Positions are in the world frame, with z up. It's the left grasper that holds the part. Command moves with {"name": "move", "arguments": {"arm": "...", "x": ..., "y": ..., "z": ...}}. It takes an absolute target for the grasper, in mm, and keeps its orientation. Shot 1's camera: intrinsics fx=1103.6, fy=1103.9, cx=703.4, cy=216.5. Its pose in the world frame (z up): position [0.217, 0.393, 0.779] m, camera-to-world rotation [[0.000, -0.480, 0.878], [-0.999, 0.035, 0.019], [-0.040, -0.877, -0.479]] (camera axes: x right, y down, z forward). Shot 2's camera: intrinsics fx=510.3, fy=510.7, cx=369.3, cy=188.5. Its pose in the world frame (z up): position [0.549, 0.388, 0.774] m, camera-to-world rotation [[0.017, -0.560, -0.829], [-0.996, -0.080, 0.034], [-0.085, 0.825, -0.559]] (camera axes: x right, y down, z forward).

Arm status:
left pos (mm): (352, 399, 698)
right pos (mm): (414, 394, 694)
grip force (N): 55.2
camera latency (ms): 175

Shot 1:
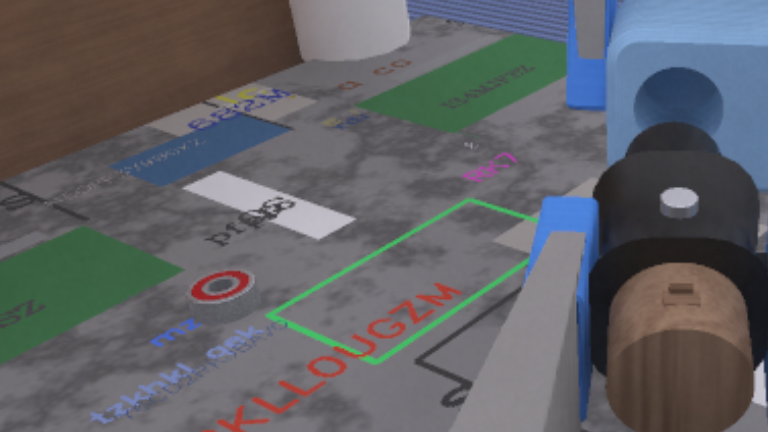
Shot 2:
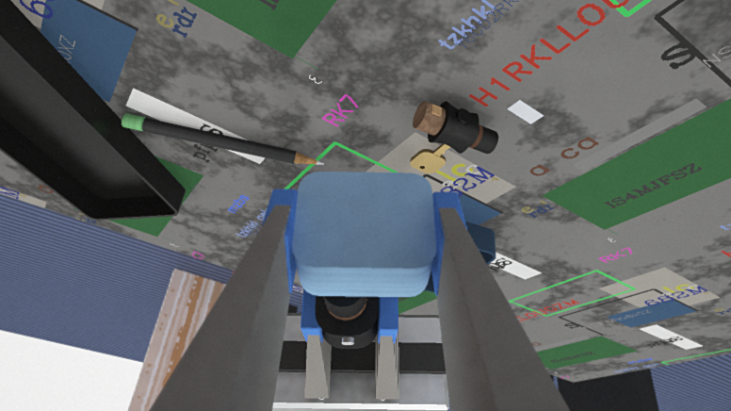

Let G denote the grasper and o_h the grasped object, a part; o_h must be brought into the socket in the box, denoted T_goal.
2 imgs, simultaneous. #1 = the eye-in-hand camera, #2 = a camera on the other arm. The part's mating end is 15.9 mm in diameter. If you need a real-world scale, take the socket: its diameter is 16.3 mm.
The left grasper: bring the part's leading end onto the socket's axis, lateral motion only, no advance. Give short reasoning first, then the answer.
Now at (352, 399, 698)
Move by (0, 0, -1)
x: 352 + 0 = 352
y: 399 + 0 = 399
z: 698 - 1 = 697
Answer: {"name": "move", "arguments": {"arm": "left", "x": 352, "y": 399, "z": 697}}

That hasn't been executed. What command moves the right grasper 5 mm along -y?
{"name": "move", "arguments": {"arm": "right", "x": 414, "y": 389, "z": 694}}
